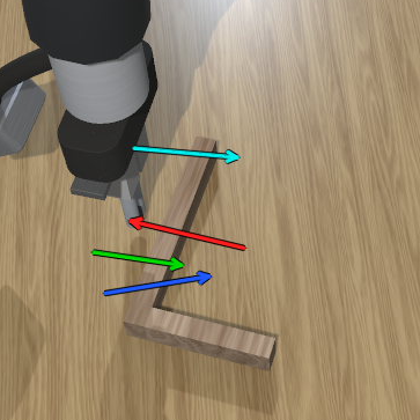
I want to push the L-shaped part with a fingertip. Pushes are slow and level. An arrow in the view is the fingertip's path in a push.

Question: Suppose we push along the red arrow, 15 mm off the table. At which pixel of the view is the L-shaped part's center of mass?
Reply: [185, 269]

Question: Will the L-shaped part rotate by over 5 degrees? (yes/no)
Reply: yes
